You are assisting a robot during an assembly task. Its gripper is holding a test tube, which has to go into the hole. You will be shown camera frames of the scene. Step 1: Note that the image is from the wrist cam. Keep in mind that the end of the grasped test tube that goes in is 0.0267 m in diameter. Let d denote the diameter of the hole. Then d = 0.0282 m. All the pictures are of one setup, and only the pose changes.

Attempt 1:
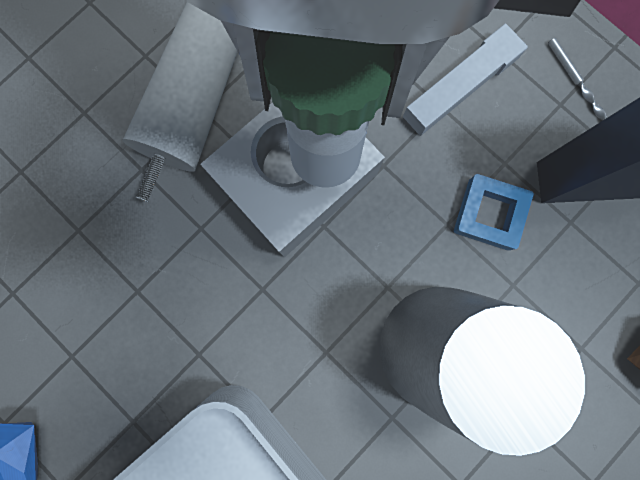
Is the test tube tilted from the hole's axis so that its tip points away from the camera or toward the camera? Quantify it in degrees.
toward, 6 deg

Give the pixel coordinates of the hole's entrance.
(287, 151)

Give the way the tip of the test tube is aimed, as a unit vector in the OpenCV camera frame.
[0.00, 0.23, 0.97]

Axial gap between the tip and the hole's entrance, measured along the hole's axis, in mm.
24.1 mm

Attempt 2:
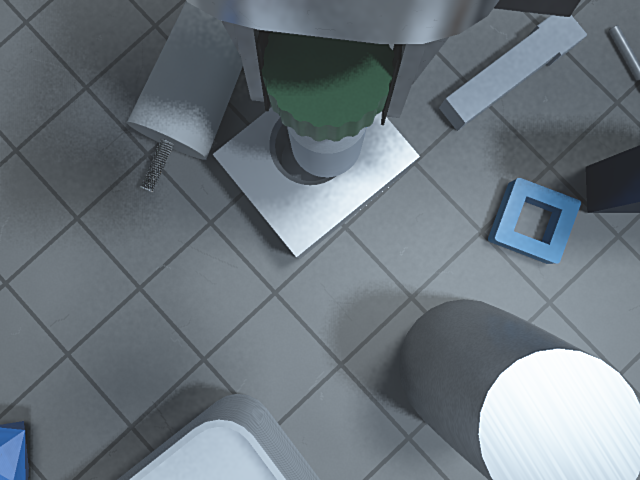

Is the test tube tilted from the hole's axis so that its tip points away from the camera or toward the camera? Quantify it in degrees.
toward, 3 deg

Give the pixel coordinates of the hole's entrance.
(310, 144)

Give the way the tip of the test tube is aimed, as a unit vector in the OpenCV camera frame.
[0.01, 0.12, 0.99]

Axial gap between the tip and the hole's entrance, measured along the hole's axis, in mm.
2.5 mm

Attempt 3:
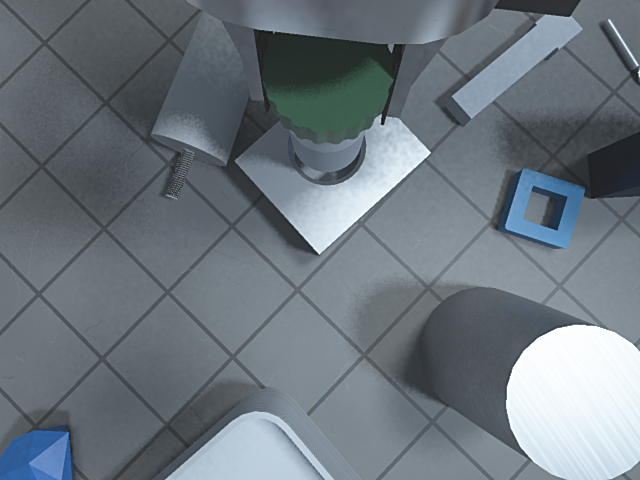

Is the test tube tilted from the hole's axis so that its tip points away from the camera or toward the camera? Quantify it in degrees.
0 deg

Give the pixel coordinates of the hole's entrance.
(326, 146)

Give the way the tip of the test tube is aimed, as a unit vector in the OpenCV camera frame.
[0.01, 0.06, 1.00]

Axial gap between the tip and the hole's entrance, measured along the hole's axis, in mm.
11.7 mm

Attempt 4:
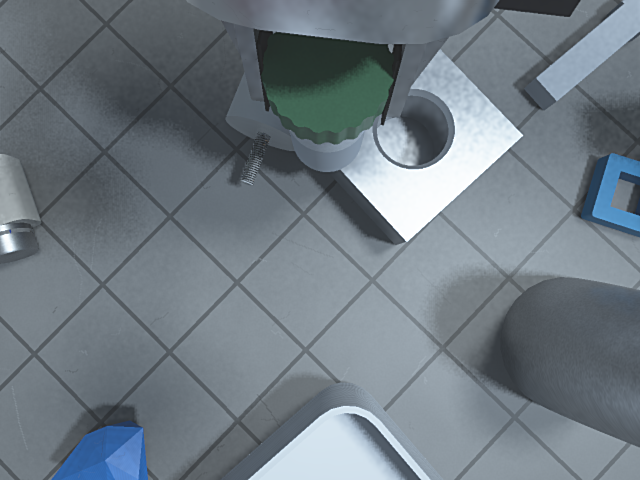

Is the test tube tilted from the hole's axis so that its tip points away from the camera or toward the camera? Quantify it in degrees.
0 deg

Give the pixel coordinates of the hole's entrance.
(413, 128)

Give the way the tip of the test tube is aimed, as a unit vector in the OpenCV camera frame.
[0.01, 0.06, 1.00]

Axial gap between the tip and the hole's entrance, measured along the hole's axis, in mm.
3.4 mm

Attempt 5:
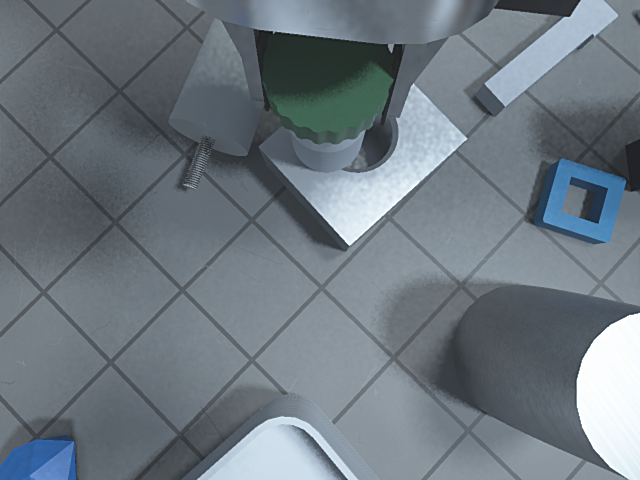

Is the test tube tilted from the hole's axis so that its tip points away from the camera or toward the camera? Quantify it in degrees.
away, 3 deg

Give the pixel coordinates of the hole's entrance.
(356, 132)

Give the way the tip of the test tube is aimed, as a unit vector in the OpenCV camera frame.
[0.01, 0.06, 1.00]

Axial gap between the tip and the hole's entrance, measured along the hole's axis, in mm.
0.7 mm

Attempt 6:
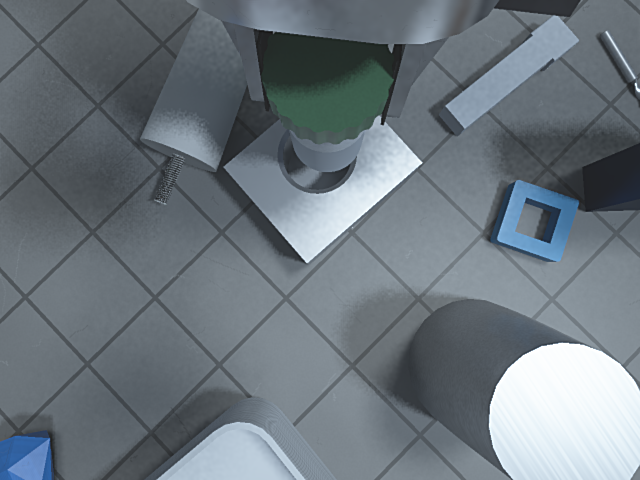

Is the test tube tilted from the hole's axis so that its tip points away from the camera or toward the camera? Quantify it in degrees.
away, 1 deg

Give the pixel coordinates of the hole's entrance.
(317, 154)

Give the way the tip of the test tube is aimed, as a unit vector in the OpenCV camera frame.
[0.01, 0.06, 1.00]

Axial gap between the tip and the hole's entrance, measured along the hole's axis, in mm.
Can't tell exactly from nearly end-on: about 0 to 18 mm. A side view would settle it.

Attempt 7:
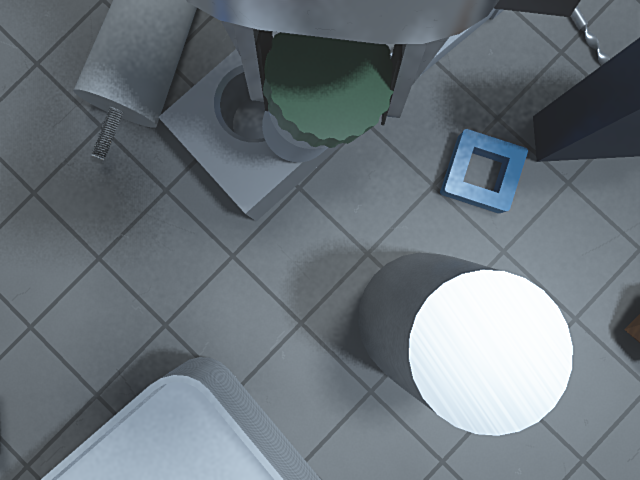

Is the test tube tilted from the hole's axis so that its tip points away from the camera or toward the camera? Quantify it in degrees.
away, 8 deg

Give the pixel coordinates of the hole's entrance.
(254, 102)

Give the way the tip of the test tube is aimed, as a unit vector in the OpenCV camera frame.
[-0.19, -0.02, 0.98]

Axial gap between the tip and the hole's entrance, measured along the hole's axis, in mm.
4.4 mm

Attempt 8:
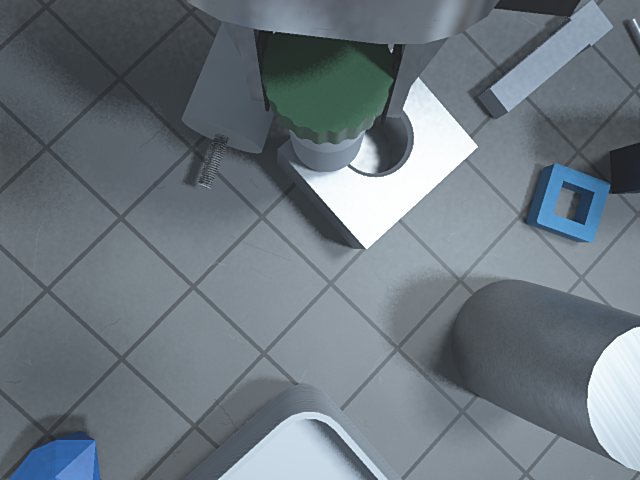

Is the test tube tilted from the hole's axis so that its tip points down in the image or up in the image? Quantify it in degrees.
down, 3 deg

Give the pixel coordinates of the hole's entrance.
(374, 136)

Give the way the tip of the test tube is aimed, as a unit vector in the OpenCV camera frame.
[0.01, 0.06, 1.00]

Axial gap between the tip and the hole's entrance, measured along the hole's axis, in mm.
2.5 mm
